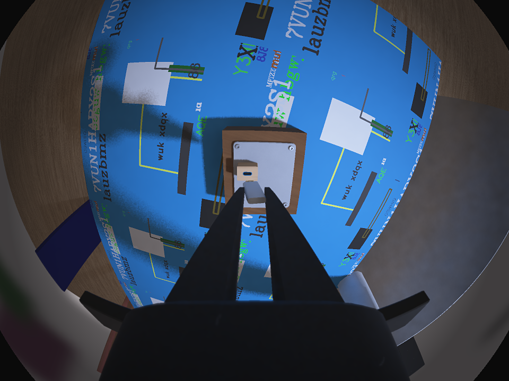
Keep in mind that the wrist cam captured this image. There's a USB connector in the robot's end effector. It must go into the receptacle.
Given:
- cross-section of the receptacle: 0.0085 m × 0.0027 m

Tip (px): [249, 181]
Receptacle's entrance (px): [247, 173]
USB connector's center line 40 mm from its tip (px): [256, 198]
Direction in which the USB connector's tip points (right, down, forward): [-0.14, -0.35, 0.92]
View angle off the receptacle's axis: 21°
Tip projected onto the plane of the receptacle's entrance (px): [249, 172]
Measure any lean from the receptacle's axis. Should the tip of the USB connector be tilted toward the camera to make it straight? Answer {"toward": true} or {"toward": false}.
{"toward": true}
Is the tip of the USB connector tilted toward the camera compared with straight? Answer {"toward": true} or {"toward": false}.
{"toward": false}
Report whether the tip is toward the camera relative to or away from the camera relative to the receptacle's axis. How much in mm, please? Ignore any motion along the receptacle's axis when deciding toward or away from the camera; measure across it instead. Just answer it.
Toward, 1.8 mm
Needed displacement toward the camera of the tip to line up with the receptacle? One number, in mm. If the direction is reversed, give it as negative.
-1.8
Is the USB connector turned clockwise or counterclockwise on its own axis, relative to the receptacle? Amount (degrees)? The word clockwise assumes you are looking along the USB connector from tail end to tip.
Unclear from this view: probably between 24° clockwise and 9° counterclockwise. I'd look again from closer, or from another side.
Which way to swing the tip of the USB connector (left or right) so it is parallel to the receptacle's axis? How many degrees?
Right, 7°
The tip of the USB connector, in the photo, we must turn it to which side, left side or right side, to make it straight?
right
